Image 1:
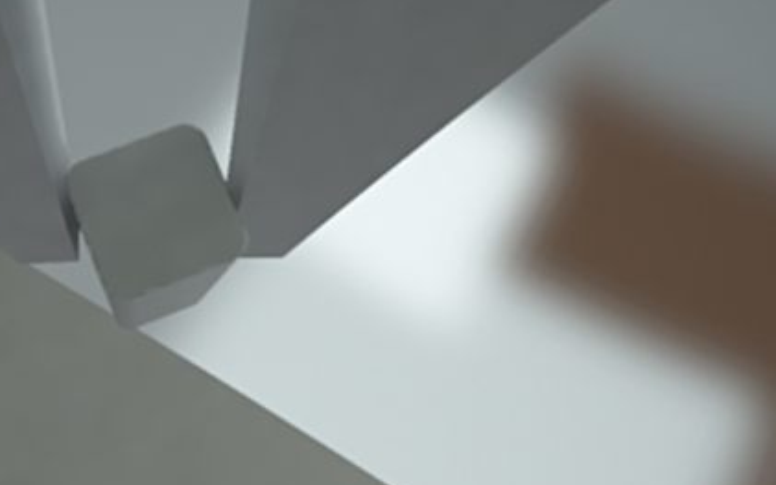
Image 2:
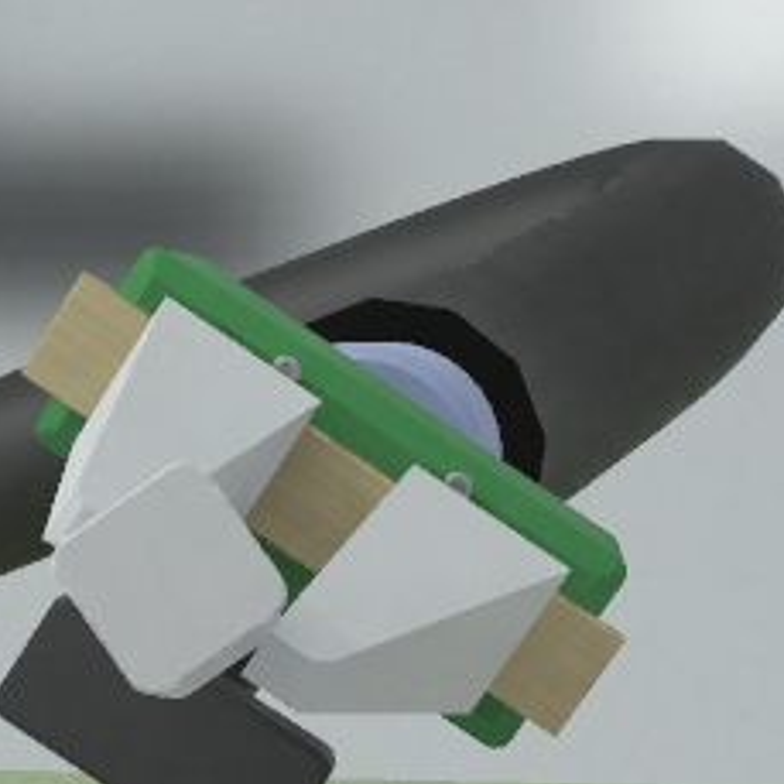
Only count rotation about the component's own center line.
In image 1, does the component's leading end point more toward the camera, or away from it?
Away
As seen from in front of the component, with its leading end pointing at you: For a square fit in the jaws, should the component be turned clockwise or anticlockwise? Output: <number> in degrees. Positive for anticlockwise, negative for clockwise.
+21
